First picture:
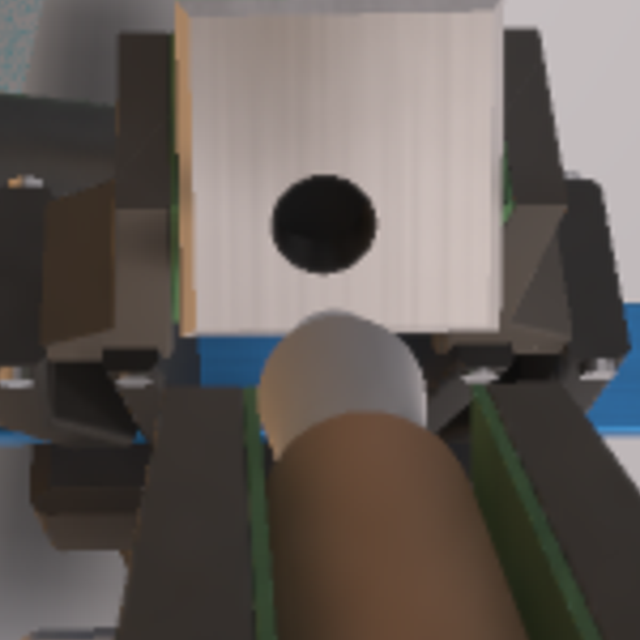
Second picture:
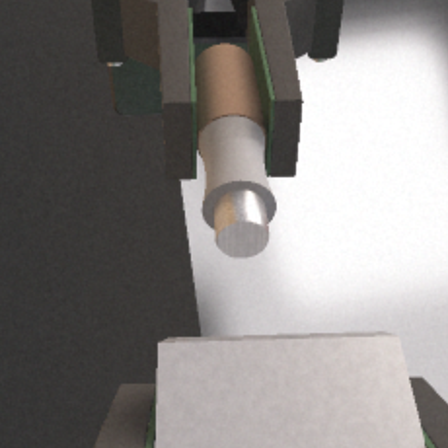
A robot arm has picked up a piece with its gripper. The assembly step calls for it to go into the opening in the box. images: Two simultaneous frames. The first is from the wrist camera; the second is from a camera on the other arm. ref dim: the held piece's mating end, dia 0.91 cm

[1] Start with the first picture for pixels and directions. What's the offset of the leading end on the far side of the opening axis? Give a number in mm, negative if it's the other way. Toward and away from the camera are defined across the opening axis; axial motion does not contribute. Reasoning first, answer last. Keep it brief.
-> The first picture: leading end at (333, 362), opening at (323, 224)
The second picture: leading end at (242, 240), opening at (259, 370)
Let g be the gap along the axis, d the offset away from the first picture's camera, and s the offset to the right in the first picture
s ≈ -1.4 mm
In the first picture it looks 11.0 mm out along the axis: 0.44 g + 0.9 d + 0.01 s = 11.0
In the second picture it looks 20.5 mm out along the axis: 0.91 g + 0.4 d - 0.11 s = 20.5
Solving: g = 21.6 mm, d = 1.7 mm
Answer: +1.7
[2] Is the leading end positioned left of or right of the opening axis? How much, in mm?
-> 1.4 mm left
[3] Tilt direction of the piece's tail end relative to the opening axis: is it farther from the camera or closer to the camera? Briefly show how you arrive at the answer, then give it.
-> Leading end at (333, 362)
30 mm back along its center line: (373, 545)
If it were straight, that would be at (379, 618)
The difference has a component of 68.7 px closer to the camera
At about 14.21 px/mm, that's 68.7 / 14.21 = 4.8 mm
Its tail end leans asin(4.8 / 30) = 9° that way, so its leading end points farther from the camera
Answer: Closer
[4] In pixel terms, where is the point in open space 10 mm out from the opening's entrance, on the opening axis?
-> (333, 274)
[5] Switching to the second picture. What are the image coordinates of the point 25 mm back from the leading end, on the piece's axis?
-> (232, 148)
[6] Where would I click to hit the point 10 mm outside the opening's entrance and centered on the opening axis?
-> (254, 308)
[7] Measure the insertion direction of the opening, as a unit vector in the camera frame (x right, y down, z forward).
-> [0.04, 0.70, -0.71]
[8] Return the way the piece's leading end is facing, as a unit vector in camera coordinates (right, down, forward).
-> [0.05, 0.58, -0.81]
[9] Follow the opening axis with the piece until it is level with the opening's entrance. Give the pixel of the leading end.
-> (252, 365)
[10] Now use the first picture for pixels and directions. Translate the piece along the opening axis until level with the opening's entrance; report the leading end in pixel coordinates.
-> (312, 243)
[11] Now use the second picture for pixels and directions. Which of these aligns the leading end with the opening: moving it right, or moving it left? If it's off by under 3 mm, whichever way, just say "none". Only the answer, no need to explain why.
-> none
